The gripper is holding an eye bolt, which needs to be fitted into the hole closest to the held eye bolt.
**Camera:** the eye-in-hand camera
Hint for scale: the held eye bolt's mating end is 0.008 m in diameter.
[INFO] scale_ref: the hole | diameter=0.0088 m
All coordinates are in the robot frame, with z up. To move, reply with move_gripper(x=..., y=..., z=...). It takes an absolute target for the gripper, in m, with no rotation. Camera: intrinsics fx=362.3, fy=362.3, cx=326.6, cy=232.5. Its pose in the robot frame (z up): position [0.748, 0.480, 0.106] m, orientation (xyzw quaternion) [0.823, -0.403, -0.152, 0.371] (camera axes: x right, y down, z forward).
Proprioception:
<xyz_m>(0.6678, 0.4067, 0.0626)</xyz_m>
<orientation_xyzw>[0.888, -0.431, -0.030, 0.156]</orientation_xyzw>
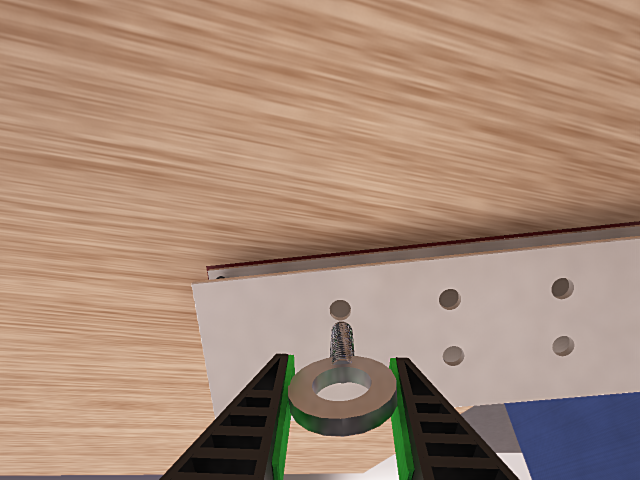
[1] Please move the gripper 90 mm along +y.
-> move_gripper(x=0.6678, y=0.4967, z=0.0626)
